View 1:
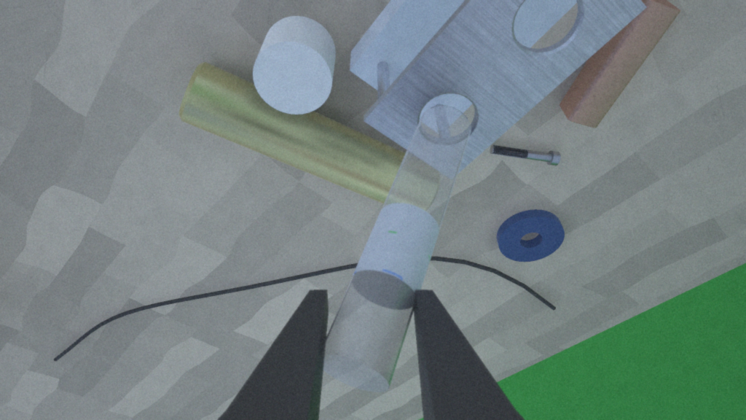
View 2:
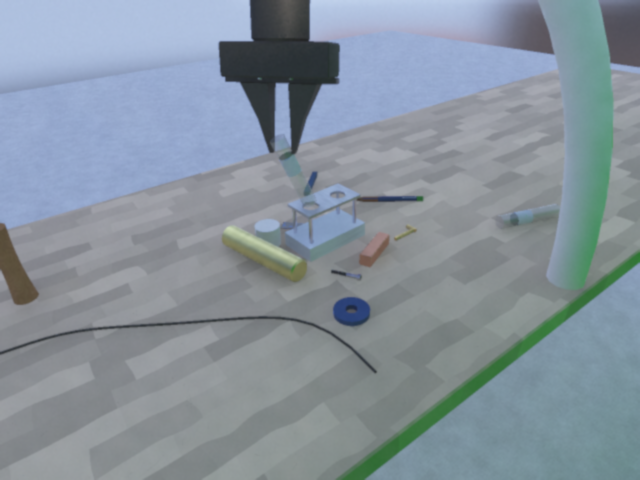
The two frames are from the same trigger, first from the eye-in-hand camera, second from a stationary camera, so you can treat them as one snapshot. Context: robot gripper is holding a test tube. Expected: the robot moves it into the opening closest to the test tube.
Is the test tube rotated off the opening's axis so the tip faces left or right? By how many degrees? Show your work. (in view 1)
Tip at (445, 124)
50 mm back along its center line: (406, 231)
If it were straight, that would be at (467, 220)
The difference has a component of 62.9 px left
At about 3.5 px/mm, that's 62.9 / 3.5 = 18.0 mm
Its rear end leans asin(18.0 / 50) = 21° that way, so its tip points right
Answer: Right, 21 deg

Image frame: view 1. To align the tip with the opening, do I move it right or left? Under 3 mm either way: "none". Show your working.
Tip at (445, 124), opening at (447, 120)
Gap along the axis ≈ 3.1 mm
Pushed straight in, it lands at (444, 120)
Its miss has a component of 2.9 px left
Scale that way ≈ 2.8 px/mm
Offset = 2.9 / 2.8 = 1.0 mm
Answer: none

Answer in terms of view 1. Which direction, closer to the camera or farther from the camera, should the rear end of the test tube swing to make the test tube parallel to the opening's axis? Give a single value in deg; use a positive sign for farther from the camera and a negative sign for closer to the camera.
-3

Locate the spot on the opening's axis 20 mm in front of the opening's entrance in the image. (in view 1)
(455, 152)

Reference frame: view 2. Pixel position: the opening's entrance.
(311, 205)

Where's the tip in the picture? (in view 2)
(310, 203)

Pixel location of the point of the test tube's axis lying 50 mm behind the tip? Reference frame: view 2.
(293, 170)

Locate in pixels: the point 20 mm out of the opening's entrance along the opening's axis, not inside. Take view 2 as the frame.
(310, 191)

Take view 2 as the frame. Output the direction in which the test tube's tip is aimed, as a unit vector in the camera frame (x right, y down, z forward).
[0.38, 0.73, 0.56]

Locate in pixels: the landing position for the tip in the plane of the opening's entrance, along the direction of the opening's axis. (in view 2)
(310, 205)

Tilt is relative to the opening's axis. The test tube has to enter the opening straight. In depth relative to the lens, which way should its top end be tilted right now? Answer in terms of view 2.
Away from the lens
